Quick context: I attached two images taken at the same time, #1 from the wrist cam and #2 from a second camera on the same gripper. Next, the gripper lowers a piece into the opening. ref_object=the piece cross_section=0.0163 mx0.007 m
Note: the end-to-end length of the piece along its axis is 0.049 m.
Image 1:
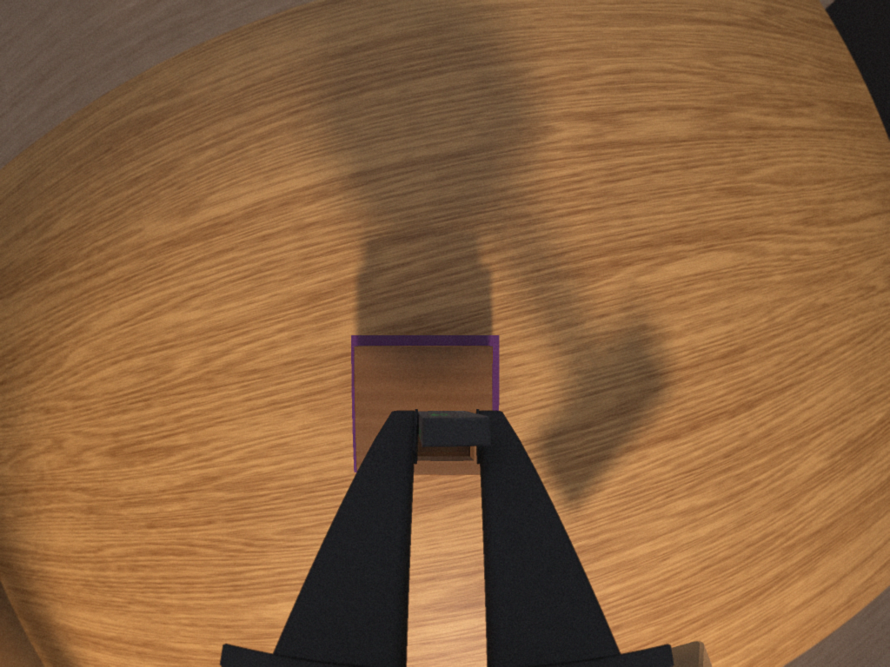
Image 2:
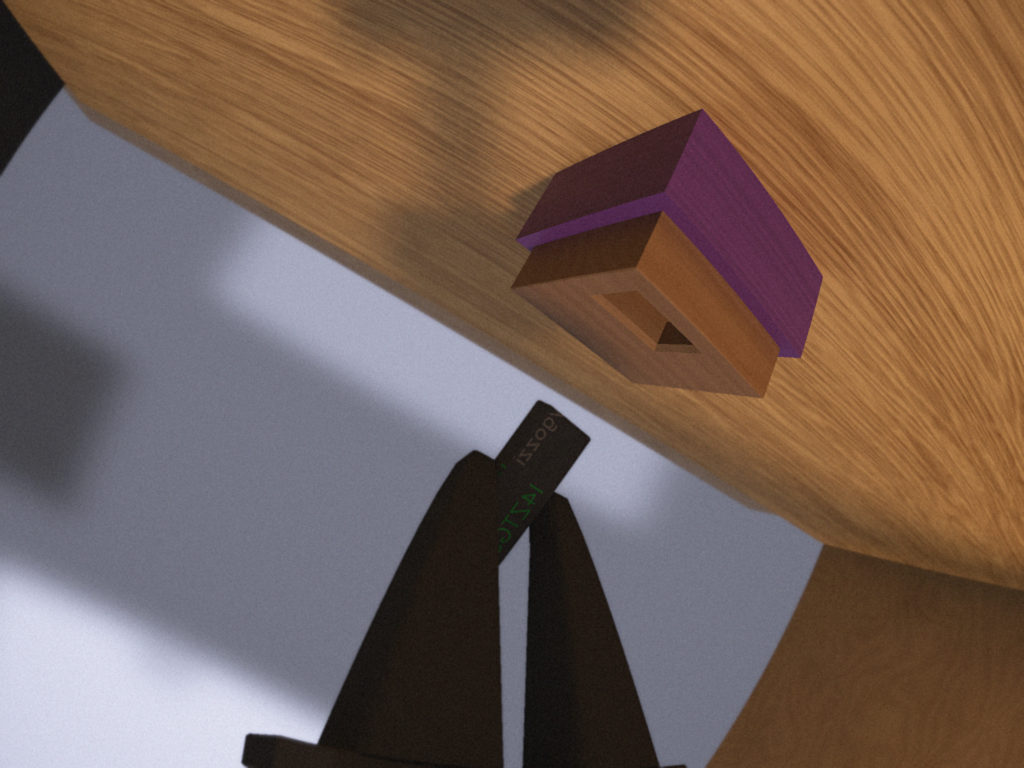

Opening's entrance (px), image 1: (442, 440)
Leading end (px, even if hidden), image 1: (440, 420)
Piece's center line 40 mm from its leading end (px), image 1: (452, 429)
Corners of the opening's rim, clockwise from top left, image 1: (413, 423), (470, 423), (470, 457), (413, 457)
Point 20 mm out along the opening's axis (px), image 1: (441, 453)
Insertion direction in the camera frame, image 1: [0.00, 0.02, 1.00]
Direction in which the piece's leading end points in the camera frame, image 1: [-0.09, 0.14, 0.99]
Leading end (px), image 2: (565, 418)
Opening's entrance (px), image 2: (646, 324)
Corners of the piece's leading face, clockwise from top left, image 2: (540, 400), (551, 405), (589, 436), (578, 430)
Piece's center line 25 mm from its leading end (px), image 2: (509, 497)
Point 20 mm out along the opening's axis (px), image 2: (614, 394)
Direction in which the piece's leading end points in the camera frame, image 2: [0.59, -0.80, 0.10]
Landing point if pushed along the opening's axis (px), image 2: (611, 325)
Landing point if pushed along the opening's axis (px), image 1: (441, 408)
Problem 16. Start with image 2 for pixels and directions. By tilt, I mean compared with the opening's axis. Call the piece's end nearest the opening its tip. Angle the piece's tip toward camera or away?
away
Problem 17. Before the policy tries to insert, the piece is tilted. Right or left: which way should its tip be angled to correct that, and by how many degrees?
Left, 9 degrees
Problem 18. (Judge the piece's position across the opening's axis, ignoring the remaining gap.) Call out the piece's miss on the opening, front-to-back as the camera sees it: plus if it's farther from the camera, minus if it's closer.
+11.2 mm
